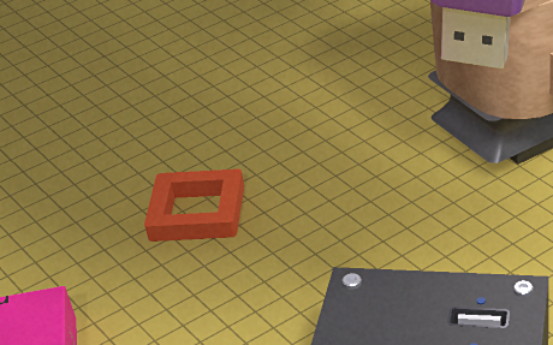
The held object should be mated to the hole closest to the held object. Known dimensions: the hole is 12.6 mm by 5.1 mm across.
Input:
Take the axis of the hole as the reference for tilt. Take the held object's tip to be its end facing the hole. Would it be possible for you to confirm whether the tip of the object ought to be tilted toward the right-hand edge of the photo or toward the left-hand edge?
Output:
It ought to be tilted toward the right-hand edge.

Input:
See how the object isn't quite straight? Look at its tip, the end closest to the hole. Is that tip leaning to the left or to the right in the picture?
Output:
Left

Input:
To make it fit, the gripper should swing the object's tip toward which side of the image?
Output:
Right

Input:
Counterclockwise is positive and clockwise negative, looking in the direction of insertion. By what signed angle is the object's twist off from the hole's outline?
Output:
-6°

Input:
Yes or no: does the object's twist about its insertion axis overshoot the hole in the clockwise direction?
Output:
Yes

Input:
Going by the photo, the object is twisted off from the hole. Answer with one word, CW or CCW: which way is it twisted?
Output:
CW

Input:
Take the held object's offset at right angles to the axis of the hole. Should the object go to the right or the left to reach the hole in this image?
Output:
The left

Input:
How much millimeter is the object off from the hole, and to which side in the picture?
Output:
1.5 mm to the right

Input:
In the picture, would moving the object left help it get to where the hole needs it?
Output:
Yes
